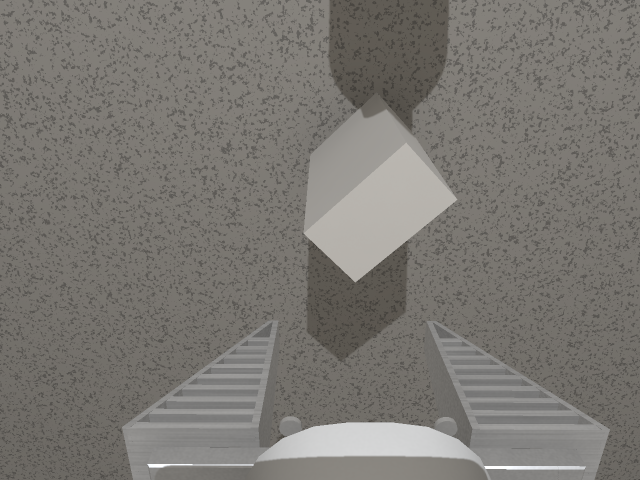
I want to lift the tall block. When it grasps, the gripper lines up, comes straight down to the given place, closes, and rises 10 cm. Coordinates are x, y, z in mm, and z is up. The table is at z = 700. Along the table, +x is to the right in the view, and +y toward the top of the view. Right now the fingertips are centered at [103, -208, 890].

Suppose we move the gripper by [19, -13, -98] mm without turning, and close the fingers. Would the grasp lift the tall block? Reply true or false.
false
